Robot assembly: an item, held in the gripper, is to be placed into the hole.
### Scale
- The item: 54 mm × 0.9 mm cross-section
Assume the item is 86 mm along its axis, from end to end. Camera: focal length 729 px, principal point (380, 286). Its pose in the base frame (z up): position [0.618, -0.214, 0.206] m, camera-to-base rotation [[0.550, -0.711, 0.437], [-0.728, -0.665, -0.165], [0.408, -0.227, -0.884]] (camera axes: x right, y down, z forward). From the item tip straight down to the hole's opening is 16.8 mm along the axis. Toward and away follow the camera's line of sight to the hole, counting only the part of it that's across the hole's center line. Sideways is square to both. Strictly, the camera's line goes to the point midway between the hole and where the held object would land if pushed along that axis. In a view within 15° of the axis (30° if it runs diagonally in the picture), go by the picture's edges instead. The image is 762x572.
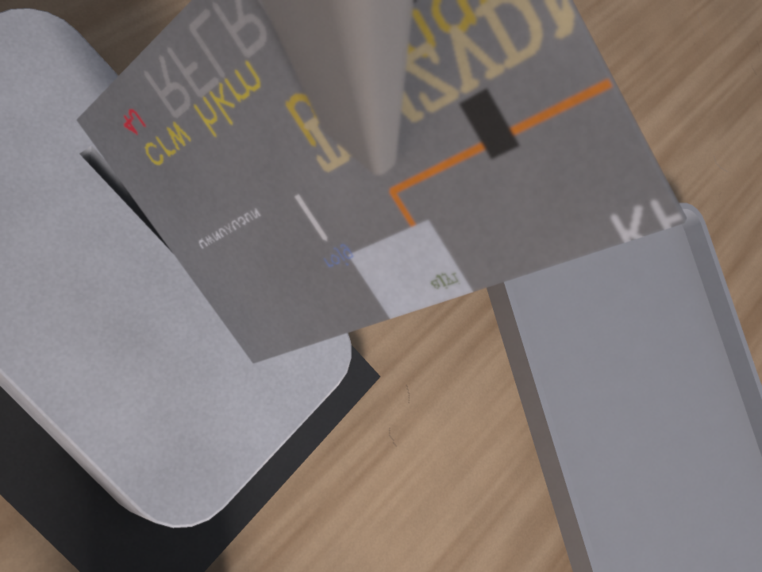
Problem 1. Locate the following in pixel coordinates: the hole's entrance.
(181, 252)
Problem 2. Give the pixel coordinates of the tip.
(169, 246)
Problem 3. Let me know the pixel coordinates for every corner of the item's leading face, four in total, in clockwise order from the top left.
(80, 127), (84, 125), (251, 355), (248, 358)
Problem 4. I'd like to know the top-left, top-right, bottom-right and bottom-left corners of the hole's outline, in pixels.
(79, 153), (91, 145), (278, 345), (268, 355)
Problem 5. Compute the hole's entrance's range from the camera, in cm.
15.8 cm
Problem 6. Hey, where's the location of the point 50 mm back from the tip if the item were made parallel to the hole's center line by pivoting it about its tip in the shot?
(231, 135)
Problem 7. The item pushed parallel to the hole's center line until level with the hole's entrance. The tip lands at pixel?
(157, 269)
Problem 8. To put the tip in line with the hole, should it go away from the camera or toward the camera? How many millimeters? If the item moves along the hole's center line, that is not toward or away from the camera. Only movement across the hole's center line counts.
away, 5.7 mm
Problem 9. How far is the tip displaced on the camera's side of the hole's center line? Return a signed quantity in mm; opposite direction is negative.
5.7
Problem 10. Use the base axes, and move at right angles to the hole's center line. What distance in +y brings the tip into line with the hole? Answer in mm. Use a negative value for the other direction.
-1.1
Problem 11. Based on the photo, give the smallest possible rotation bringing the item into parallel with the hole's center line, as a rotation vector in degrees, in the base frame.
[-12, -15, 0]
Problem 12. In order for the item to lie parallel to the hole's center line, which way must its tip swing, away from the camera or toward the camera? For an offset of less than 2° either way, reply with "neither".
away
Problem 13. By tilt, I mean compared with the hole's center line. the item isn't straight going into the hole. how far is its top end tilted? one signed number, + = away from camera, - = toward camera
+12°
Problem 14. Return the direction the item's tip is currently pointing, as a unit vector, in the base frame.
[-0.26, 0.21, -0.94]
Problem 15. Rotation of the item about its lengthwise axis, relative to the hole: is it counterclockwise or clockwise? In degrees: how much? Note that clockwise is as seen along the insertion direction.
clockwise, 3°
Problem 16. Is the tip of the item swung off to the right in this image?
No.
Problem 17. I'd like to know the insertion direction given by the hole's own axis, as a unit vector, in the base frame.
[0.00, 0.00, -1.00]
